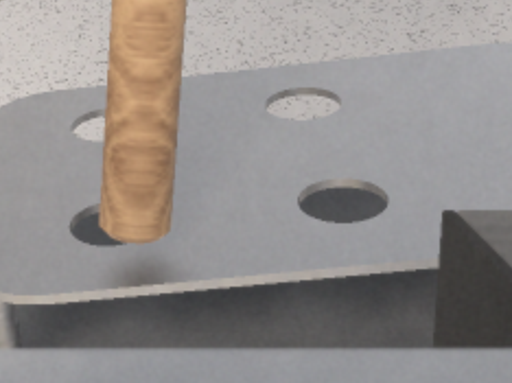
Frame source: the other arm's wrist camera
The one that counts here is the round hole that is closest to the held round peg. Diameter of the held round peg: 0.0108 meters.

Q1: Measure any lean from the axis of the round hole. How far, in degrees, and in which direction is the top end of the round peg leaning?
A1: 10.0° to the right
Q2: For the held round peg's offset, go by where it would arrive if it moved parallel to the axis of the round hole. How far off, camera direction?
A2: 11 mm too close to the camera.
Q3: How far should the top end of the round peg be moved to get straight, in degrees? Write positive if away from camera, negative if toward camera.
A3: -9.8°
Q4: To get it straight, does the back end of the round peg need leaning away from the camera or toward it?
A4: Toward the camera
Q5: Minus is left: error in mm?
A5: 3 mm
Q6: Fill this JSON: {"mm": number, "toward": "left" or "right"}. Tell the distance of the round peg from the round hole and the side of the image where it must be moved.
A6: {"mm": 3, "toward": "left"}
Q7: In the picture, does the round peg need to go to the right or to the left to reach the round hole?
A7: It needs to go to the left.
